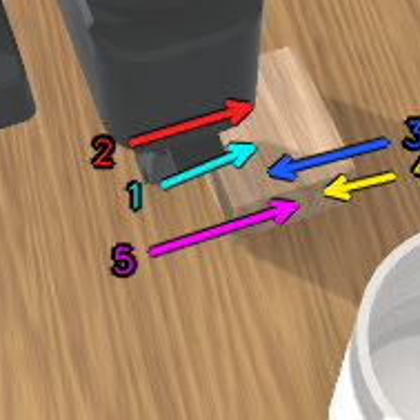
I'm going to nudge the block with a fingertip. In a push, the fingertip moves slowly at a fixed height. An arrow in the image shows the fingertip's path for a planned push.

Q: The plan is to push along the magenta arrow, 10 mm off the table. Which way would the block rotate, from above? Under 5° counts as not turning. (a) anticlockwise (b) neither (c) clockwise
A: a
